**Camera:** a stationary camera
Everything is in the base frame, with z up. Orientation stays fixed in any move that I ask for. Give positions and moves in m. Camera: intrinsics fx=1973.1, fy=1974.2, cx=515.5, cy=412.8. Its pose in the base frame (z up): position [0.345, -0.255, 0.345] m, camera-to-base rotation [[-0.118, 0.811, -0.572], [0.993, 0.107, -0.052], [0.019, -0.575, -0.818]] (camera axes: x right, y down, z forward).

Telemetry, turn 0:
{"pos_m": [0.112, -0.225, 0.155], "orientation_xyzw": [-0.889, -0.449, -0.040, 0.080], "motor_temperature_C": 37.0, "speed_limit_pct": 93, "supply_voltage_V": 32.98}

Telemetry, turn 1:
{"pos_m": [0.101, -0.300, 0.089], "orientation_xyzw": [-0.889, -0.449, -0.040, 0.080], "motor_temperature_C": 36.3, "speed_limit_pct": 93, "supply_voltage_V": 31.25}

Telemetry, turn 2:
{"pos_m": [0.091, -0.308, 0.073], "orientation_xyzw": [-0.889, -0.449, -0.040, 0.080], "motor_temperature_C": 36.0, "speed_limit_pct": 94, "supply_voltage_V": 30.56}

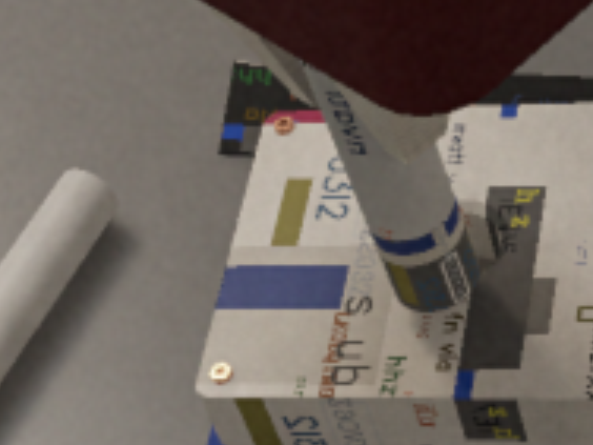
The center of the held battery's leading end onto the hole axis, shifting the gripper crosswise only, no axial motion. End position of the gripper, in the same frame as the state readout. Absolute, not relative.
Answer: [0.075, -0.307, 0.073]

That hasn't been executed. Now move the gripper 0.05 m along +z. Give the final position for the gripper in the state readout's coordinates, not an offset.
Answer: [0.091, -0.308, 0.123]
